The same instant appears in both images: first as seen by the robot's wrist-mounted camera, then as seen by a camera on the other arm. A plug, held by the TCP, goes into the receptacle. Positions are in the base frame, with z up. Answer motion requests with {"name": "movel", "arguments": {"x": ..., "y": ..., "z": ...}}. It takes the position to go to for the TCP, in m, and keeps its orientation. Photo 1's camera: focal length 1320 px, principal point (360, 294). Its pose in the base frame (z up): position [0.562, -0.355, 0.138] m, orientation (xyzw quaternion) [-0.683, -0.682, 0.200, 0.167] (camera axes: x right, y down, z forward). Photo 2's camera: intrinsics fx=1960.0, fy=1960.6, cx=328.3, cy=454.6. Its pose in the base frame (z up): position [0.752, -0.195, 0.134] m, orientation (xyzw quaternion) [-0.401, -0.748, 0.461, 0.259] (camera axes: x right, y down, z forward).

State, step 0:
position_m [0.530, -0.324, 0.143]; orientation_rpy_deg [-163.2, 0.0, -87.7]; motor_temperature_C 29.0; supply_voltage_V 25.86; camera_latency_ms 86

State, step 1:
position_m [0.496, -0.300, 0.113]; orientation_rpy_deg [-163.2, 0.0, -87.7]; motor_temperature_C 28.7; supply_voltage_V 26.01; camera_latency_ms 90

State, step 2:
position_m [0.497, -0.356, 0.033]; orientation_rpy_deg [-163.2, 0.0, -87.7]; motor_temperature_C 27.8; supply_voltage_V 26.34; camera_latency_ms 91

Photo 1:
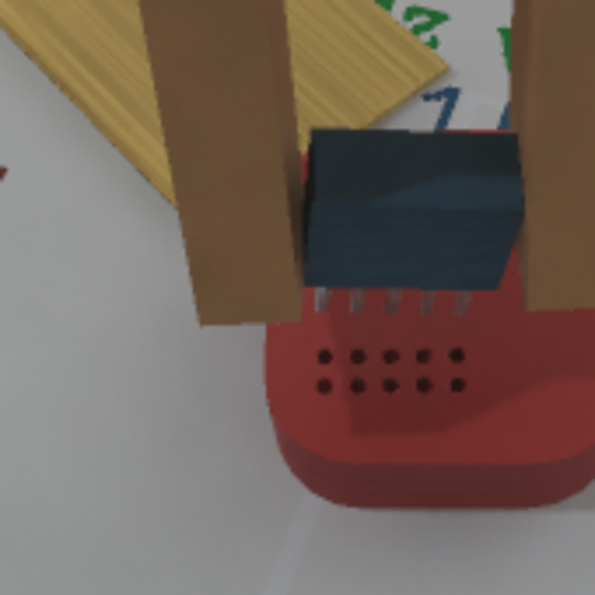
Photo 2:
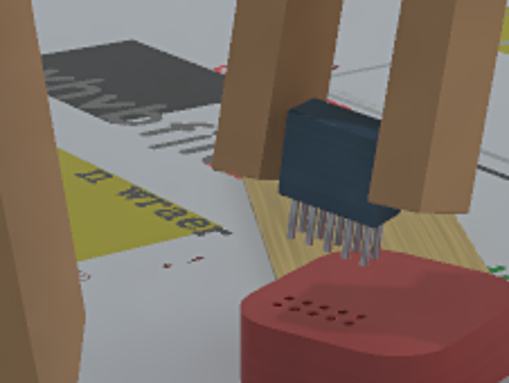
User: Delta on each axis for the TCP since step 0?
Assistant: [-0.033, -0.032, -0.110]

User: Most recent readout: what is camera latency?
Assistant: 91 ms

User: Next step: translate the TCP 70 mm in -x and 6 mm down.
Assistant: {"name": "movel", "arguments": {"x": 0.427, "y": -0.356, "z": 0.027}}
